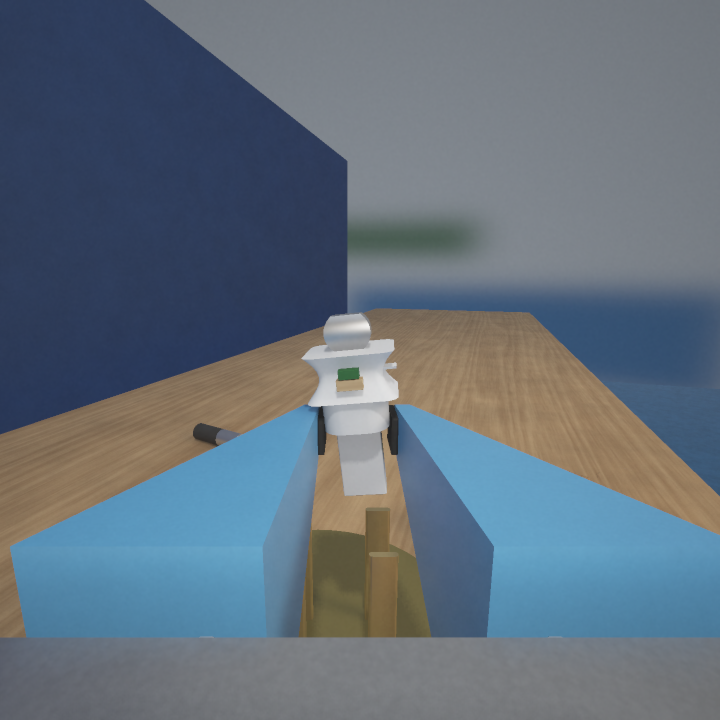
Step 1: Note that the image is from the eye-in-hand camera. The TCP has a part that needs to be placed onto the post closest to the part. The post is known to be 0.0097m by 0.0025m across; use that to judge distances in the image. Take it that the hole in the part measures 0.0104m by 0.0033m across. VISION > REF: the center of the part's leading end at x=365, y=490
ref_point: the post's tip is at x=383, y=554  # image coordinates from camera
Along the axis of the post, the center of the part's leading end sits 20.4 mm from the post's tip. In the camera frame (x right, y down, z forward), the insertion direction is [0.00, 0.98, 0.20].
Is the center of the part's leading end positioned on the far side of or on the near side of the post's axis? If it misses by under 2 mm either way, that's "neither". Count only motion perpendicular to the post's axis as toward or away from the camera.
far side
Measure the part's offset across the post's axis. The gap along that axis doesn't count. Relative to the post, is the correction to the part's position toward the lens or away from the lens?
Toward the lens
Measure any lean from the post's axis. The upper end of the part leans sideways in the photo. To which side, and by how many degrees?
Left, 6°
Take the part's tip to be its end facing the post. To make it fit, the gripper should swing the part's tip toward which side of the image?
Left
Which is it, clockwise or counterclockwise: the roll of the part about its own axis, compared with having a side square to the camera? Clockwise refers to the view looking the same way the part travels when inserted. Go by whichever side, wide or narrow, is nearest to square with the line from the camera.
clockwise
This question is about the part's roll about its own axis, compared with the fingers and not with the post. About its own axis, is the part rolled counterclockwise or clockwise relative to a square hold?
clockwise
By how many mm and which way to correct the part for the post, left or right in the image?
6.1 mm right
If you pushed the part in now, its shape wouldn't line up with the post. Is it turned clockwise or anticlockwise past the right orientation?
It's turned clockwise past it.
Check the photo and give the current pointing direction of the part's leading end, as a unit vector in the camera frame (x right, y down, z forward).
[0.11, 0.97, 0.20]
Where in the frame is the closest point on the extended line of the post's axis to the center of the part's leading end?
x=384, y=497
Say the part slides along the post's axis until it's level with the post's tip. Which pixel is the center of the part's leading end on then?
x=365, y=545
